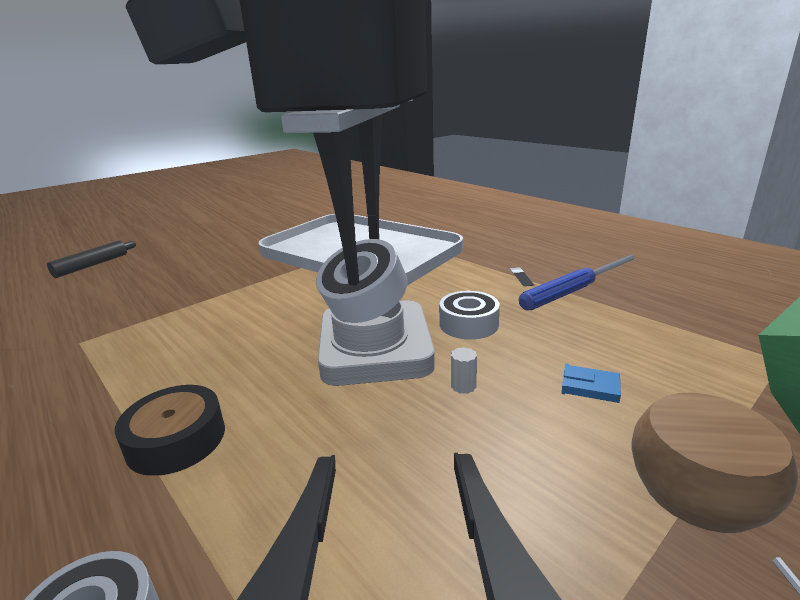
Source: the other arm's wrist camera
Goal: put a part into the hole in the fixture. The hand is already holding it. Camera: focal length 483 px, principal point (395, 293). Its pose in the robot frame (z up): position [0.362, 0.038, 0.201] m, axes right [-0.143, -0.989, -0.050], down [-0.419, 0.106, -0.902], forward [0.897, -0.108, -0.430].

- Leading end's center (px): (368, 291)
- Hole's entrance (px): (367, 308)
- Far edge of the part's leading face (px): (362, 267)
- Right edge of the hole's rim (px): (400, 305)
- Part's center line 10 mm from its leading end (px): (360, 276)
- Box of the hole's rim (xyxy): [333, 293, 401, 324]
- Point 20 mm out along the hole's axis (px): (364, 277)
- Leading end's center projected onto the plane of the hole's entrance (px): (372, 348)

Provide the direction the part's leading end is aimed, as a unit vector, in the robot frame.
[0.24, -0.32, -0.92]

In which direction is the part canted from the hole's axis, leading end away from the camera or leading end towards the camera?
Away

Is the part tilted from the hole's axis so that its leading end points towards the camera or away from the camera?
Away

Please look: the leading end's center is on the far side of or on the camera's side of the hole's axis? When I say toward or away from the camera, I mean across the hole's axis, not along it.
Camera's side

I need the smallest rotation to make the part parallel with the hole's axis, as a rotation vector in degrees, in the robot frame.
[19, 14, 0]

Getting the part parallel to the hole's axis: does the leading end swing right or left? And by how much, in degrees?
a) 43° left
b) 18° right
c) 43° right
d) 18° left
d

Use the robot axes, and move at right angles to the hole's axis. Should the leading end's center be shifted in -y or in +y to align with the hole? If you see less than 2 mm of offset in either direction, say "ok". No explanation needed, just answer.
ok
